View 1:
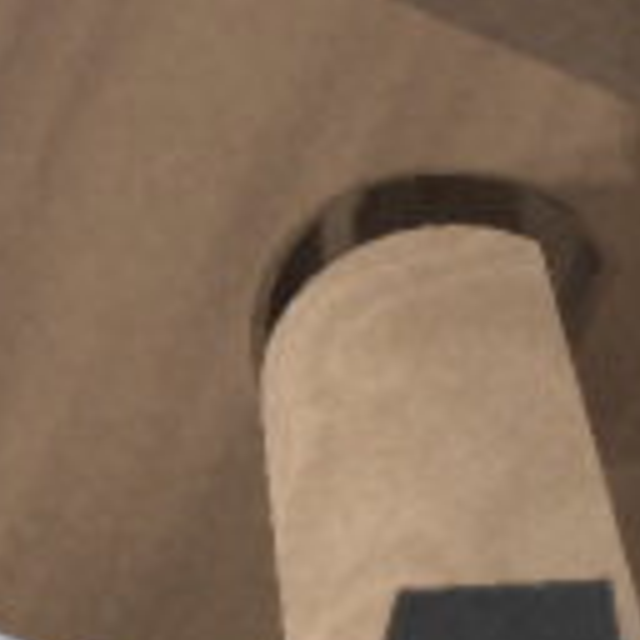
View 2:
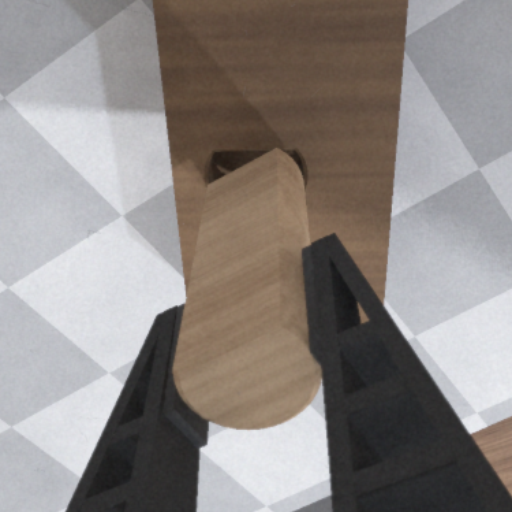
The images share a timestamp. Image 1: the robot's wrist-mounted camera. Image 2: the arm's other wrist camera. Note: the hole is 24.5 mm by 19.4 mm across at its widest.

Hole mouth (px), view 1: (447, 345)
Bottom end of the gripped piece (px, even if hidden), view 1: (442, 375)
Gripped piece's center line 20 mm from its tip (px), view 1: (478, 554)
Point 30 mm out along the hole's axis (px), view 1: (432, 597)
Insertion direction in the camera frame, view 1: [-0.03, -0.54, 0.84]
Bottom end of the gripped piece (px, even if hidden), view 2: (255, 186)
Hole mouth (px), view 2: (255, 177)
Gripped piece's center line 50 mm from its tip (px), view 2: (251, 296)
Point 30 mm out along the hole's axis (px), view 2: (255, 249)
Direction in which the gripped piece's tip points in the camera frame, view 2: [-0.01, -0.41, 0.91]
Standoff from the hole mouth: 4 mm
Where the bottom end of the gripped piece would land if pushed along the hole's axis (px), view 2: (256, 177)
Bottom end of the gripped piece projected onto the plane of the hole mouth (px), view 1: (444, 344)

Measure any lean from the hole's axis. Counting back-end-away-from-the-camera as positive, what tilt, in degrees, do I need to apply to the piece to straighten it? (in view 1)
-2.5 degrees

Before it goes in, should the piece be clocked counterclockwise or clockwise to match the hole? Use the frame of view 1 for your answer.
clockwise

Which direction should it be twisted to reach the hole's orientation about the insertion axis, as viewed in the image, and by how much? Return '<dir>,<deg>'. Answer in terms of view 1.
clockwise,28.4

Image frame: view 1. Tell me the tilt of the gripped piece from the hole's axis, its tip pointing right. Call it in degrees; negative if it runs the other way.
-8.0

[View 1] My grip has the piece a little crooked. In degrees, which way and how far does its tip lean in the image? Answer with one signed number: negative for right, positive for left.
8.0°

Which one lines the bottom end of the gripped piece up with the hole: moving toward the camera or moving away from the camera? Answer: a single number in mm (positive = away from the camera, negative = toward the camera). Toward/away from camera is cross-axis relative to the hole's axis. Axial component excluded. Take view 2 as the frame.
0
